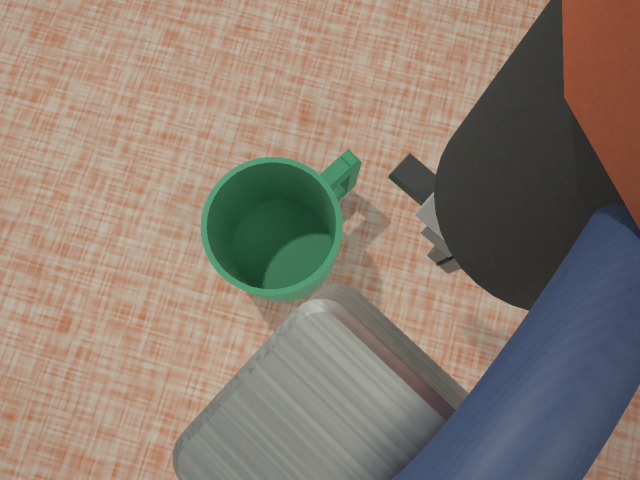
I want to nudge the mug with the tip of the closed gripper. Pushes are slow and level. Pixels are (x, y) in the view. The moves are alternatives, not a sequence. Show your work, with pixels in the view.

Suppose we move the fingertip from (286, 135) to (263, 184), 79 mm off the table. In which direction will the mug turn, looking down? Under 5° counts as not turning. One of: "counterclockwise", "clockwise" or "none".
Center of mass: (285, 233)
Looking along the push, its line passes 19 mm right of the center of mass.
Pushing on the right turns it counterclockwise.
Answer: counterclockwise

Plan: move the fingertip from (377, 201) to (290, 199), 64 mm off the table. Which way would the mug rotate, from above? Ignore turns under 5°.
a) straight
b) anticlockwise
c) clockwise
Center of mass: (285, 233)
Looking along the push, its line passes 17 mm right of the center of mass.
Pushing on the right turns it counterclockwise.
Answer: b

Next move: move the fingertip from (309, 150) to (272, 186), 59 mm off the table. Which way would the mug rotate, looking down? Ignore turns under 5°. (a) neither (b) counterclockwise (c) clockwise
Center of mass: (285, 233)
Looking along the push, its line passes 24 mm right of the center of mass.
Pushing on the right turns it counterclockwise.
Answer: b
